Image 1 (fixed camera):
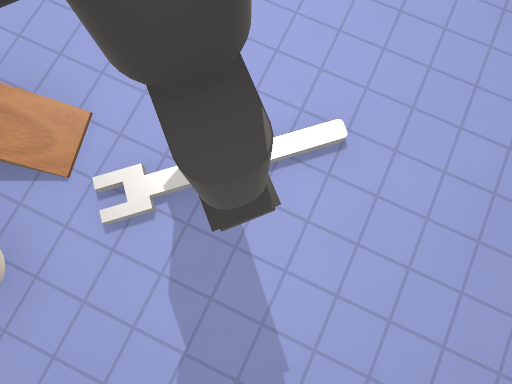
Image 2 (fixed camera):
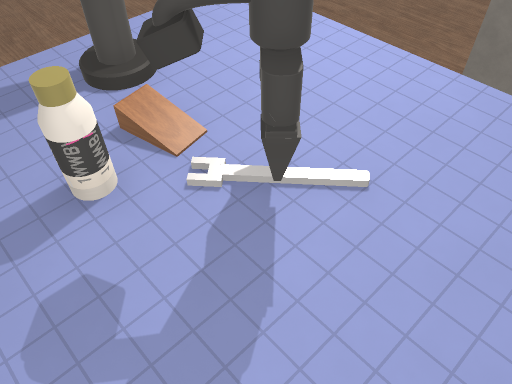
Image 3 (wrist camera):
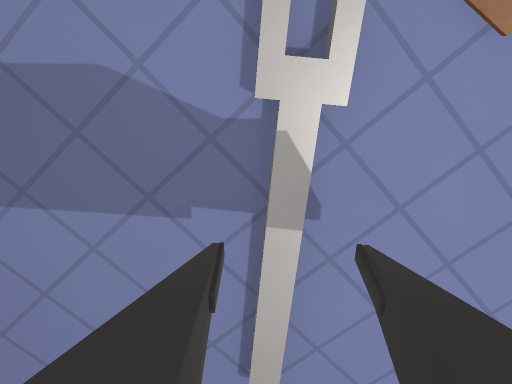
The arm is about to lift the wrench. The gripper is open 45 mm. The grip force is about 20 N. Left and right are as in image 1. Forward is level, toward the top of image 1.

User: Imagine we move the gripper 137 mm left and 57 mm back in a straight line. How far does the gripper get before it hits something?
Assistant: About 141 mm
